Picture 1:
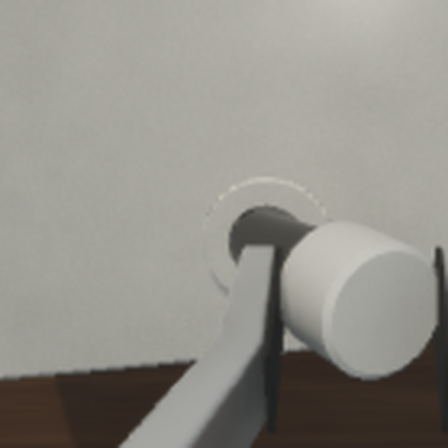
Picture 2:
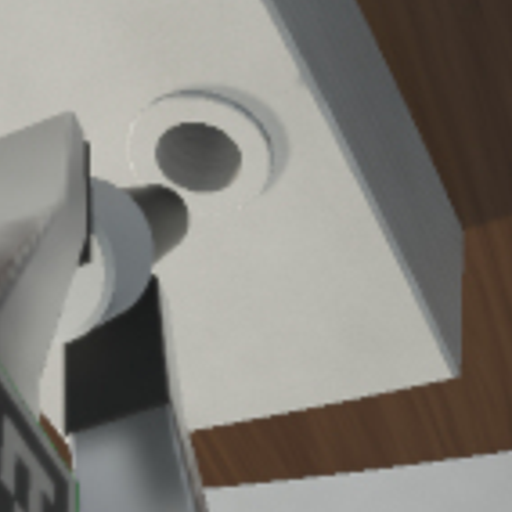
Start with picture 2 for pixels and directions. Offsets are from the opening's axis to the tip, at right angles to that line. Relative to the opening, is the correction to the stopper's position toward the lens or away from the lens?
Toward the lens
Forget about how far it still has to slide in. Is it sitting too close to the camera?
No
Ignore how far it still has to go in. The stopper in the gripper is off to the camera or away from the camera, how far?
Away from the camera, 2.7 mm.
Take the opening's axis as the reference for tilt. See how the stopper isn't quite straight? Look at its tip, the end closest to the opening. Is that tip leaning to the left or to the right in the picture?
Right
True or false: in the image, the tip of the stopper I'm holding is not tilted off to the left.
True
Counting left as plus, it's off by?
3.6 mm
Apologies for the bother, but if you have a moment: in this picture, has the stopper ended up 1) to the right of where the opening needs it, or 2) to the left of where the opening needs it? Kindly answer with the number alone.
2
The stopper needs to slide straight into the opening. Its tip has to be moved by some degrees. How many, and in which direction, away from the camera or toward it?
27 degrees, toward the camera.
